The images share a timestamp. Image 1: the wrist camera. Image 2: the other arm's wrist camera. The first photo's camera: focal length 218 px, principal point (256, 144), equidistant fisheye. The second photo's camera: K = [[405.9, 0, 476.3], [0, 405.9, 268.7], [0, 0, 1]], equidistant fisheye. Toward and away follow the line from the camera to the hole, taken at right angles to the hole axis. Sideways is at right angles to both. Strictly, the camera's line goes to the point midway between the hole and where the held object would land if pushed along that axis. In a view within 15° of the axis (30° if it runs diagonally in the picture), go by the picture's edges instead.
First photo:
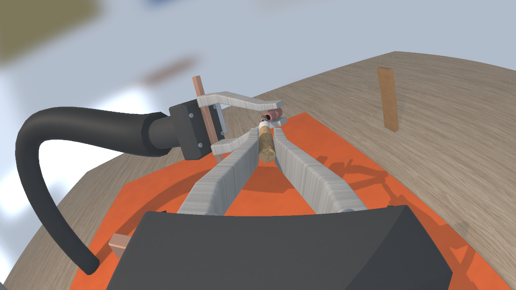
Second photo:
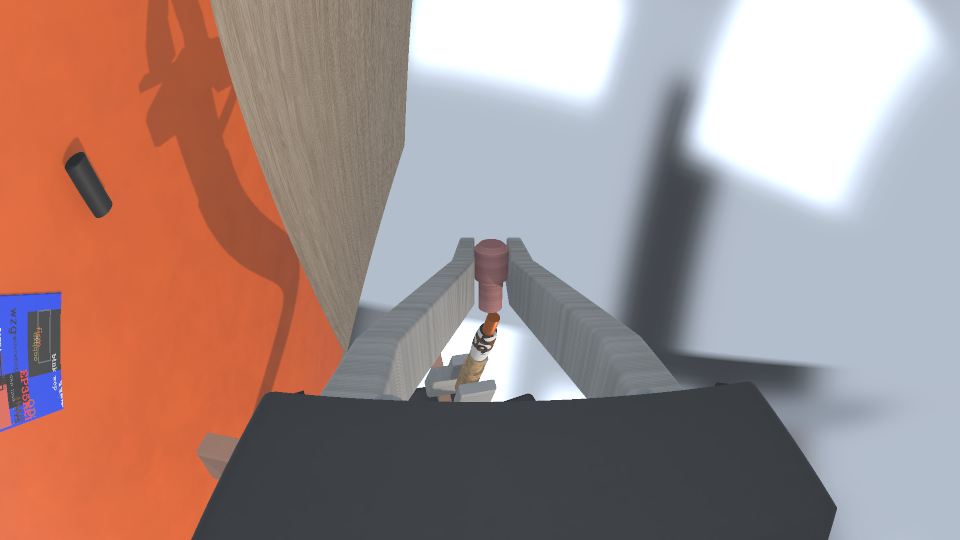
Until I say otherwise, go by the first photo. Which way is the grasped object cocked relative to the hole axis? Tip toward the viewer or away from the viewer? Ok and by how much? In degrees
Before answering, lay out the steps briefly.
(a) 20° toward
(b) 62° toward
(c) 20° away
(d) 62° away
Tip at (263, 117)
50 mm back along its center line: (265, 142)
If it were straight, that would be at (232, 135)
The difference has a component of 21.0 px toward the viewer
At about 1.22 px/mm, that's 21.0 / 1.22 = 17.2 mm
Its rear end leans asin(17.2 / 50) = 20° that way, so its tip points away from the viewer
Final answer: c
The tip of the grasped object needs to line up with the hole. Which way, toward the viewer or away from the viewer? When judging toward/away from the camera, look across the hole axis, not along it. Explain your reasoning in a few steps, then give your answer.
The first photo: tip at (263, 117), hole at (267, 117)
The second photo: tip at (493, 317), hole at (490, 306)
Let g be the gap along the axis, d the offset away from the first photo's camera, and s the offset downward in the first photo
s ≈ -1.9 mm
In the first photo it looks 2.9 mm out along the axis: 0.48 g + 0.88 d + 0.01 s = 2.9
In the second photo it looks 3.6 mm out along the axis: 0.85 g + 0.51 d - 0.15 s = 3.6
Solving: g = 2.8 mm, d = 1.8 mm
Final answer: toward
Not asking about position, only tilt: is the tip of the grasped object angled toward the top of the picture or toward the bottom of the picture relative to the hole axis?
up
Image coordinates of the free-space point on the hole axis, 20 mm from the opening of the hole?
(257, 123)
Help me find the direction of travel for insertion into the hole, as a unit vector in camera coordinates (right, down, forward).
[0.45, -0.35, 0.82]
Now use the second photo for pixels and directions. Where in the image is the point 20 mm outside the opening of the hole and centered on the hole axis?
(489, 351)
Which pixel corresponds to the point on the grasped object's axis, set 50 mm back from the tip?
(470, 373)
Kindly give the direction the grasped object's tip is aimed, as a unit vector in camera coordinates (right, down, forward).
[0.17, -0.61, -0.78]
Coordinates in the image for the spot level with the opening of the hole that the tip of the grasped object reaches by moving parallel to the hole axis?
(493, 310)
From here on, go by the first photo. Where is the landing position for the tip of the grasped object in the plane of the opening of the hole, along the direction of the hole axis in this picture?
(265, 116)
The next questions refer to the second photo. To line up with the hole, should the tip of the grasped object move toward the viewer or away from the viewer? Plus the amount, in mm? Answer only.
away, 2.1 mm
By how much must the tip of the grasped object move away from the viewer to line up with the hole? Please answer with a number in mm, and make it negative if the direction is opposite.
2.1
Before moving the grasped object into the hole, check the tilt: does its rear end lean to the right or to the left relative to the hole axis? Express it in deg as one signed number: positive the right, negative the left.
-11
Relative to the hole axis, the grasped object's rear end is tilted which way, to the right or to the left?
left
